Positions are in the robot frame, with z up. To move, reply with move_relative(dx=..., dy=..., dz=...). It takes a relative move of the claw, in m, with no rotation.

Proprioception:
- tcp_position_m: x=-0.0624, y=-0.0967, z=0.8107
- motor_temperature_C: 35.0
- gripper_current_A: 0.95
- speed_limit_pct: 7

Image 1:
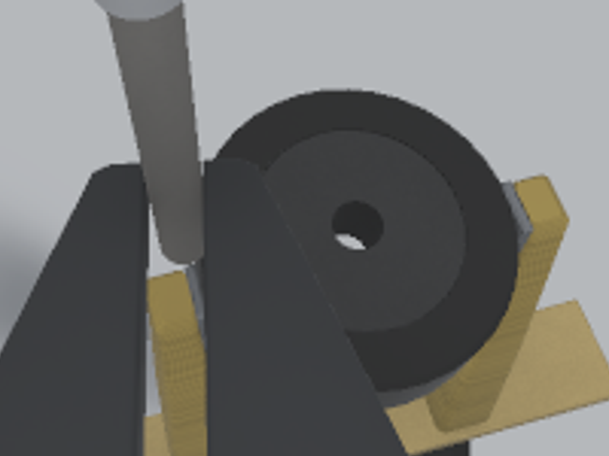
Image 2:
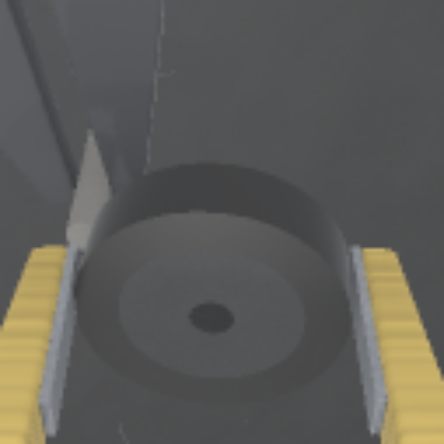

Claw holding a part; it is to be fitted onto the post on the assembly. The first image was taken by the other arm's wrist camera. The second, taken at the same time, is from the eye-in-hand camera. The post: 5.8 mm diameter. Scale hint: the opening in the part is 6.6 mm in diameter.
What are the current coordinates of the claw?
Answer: x=-0.0624, y=-0.0967, z=0.8107
